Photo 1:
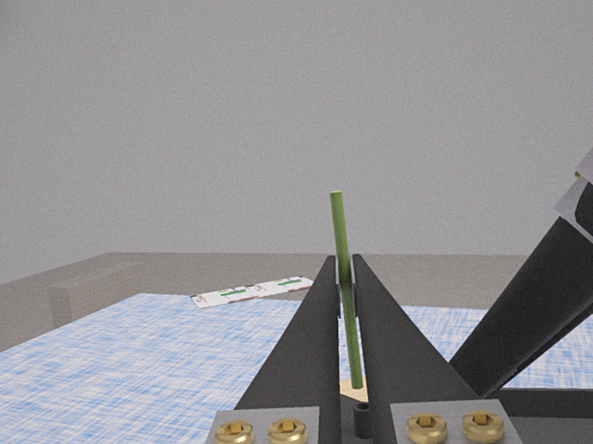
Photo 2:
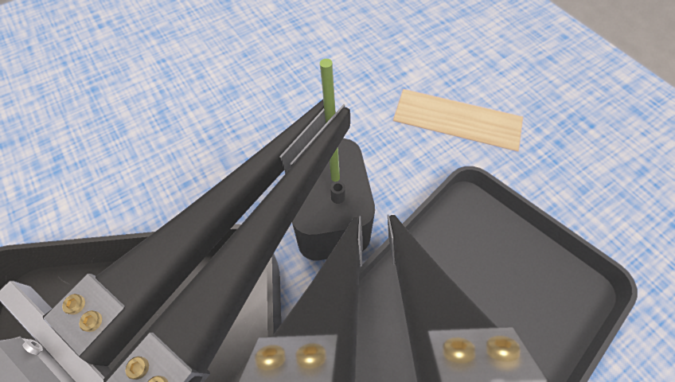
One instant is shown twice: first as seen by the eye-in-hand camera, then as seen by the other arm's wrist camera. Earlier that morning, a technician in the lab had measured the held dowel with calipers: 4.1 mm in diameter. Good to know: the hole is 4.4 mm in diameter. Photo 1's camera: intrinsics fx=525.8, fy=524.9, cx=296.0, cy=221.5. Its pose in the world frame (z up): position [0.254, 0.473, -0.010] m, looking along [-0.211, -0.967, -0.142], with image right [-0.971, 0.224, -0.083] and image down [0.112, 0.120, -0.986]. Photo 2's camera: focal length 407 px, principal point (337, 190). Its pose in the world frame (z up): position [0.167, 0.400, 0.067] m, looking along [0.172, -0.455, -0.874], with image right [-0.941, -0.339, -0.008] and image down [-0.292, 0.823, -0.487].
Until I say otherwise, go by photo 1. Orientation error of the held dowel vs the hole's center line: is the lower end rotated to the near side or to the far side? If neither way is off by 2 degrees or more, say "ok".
ok

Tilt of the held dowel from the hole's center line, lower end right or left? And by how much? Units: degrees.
2 degrees right

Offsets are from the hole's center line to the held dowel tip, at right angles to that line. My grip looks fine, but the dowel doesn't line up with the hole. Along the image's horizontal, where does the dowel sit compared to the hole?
To the left of it.

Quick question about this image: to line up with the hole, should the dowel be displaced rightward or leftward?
It should be displaced rightward.

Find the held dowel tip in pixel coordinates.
(357, 386)

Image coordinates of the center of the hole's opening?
(363, 406)

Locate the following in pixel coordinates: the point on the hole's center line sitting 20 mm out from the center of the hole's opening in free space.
(359, 351)

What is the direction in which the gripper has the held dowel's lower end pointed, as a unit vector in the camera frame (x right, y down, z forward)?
[0.12, 0.98, 0.14]

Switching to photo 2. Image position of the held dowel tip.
(335, 177)

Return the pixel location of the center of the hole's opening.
(337, 187)

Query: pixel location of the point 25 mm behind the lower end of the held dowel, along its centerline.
(332, 145)

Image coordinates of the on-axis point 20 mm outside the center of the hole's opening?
(337, 164)

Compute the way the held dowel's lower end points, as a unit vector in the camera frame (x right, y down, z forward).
[0.04, 0.51, 0.86]

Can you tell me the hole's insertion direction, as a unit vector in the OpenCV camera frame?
[0.01, 0.49, 0.87]

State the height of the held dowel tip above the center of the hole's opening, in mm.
7

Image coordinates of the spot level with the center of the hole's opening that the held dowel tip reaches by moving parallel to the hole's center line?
(335, 185)

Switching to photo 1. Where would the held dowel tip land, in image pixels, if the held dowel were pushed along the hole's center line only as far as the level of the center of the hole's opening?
(359, 406)
